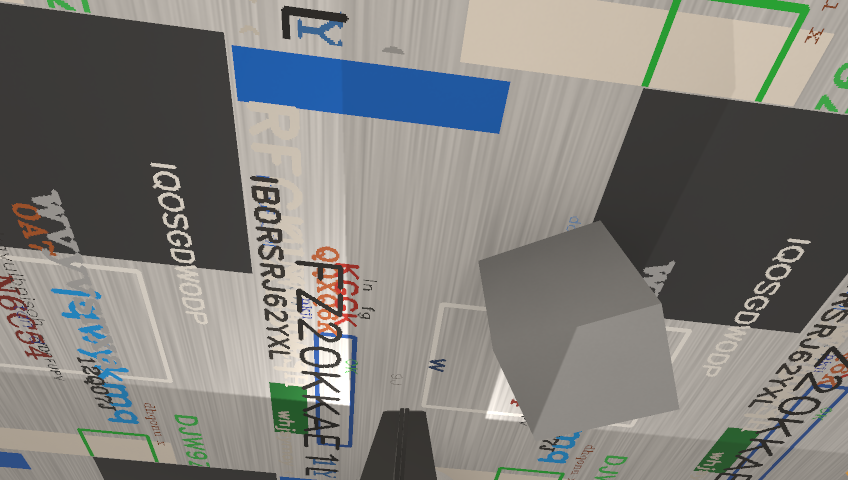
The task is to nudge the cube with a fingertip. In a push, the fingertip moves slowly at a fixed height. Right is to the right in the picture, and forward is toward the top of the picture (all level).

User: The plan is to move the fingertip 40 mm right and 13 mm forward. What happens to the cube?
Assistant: It slides, and turns counterclockwise by about 15° (seen from above).

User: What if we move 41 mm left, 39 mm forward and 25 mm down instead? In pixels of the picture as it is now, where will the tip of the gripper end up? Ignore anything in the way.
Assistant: (275, 266)

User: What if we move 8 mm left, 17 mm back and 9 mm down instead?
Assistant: (384, 428)
